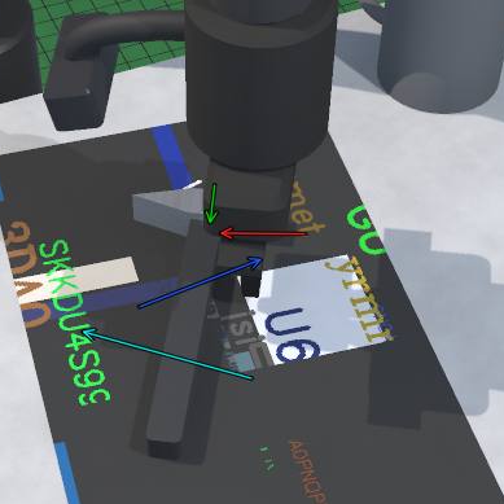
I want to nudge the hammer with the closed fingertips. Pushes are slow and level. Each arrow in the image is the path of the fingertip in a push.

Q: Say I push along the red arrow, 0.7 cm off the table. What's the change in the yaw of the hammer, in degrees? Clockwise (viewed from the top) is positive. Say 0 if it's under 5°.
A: 0
